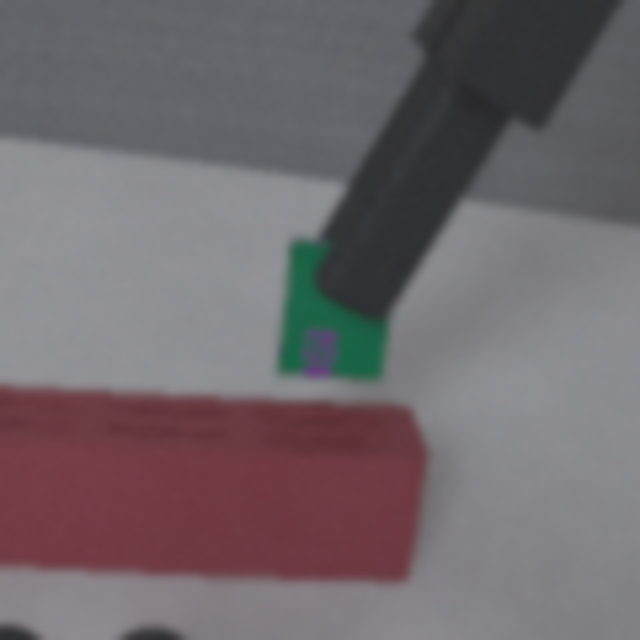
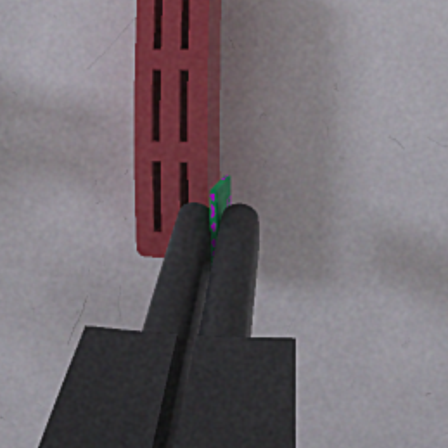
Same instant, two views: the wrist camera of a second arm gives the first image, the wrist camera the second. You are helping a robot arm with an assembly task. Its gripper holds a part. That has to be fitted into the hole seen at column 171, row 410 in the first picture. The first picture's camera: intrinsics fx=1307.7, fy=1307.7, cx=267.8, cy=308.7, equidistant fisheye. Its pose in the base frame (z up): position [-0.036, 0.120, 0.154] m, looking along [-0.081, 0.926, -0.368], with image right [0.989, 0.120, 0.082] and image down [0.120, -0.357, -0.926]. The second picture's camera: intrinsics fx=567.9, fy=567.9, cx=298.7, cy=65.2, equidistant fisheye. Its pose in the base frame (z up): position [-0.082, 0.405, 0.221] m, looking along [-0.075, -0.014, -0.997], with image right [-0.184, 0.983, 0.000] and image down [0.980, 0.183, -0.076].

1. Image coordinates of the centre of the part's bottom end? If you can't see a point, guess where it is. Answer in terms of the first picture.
(328, 377)
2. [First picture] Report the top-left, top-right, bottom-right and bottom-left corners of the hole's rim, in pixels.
(114, 404), (228, 410), (229, 415), (113, 410)
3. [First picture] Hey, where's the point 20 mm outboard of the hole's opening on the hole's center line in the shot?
(176, 323)
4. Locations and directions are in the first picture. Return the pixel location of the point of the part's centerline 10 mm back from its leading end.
(334, 336)
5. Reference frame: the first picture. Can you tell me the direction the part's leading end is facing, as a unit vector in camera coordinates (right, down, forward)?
[-0.10, 0.93, 0.36]
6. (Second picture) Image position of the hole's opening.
(183, 105)
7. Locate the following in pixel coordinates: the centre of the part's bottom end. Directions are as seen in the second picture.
(227, 210)
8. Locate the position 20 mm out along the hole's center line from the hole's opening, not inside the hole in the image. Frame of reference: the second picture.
(170, 105)
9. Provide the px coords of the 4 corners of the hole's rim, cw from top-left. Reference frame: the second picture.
(180, 69), (188, 69), (187, 142), (180, 141)
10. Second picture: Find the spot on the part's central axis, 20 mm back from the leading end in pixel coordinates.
(219, 223)
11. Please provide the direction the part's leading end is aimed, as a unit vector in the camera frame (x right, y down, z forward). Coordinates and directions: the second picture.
[0.00, 0.06, 1.00]
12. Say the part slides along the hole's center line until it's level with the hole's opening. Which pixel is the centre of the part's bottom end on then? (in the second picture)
(228, 209)
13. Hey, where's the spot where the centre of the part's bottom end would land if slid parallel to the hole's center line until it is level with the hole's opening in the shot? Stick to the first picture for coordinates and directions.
(327, 387)
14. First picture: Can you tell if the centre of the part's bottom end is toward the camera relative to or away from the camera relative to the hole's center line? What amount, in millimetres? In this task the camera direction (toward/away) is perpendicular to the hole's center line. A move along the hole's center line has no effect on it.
Away, 18.4 mm
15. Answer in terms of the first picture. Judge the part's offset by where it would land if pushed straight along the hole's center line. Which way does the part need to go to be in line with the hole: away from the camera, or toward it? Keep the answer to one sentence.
It needs to go toward the camera.
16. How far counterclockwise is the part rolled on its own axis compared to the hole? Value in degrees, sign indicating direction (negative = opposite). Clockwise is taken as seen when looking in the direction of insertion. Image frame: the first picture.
0
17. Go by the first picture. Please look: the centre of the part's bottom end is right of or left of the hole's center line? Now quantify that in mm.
Right, 33.6 mm
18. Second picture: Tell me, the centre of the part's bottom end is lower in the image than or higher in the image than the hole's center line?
Lower
